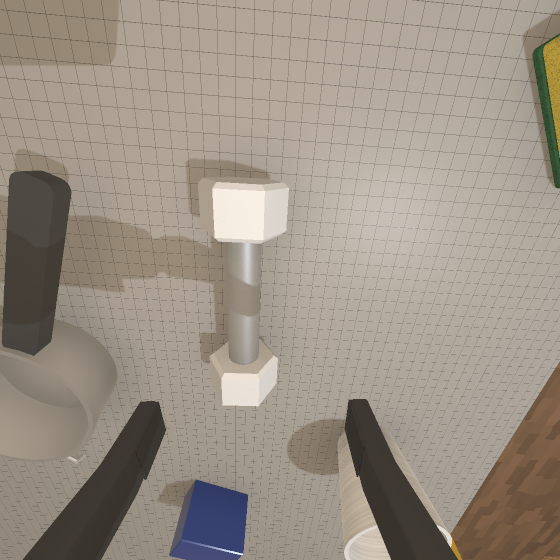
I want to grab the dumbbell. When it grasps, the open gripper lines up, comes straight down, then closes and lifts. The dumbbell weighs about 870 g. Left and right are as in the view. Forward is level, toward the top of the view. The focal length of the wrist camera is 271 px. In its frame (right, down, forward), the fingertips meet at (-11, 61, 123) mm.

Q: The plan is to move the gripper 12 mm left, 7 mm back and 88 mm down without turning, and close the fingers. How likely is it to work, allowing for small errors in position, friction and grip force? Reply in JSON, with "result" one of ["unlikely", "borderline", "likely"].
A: {"result": "borderline"}

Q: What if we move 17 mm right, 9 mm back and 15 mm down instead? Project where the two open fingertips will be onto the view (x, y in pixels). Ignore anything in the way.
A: (209, 403) and (369, 401)

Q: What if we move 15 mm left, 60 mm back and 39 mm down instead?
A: (178, 429) and (302, 427)
